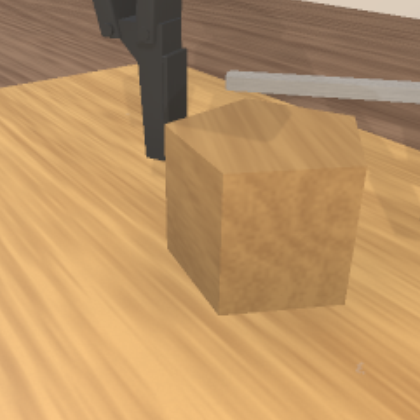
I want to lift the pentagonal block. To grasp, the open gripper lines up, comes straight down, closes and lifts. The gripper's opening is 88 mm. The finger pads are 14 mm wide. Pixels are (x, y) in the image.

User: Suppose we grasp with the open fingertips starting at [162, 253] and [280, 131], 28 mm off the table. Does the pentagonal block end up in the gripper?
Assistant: Yes
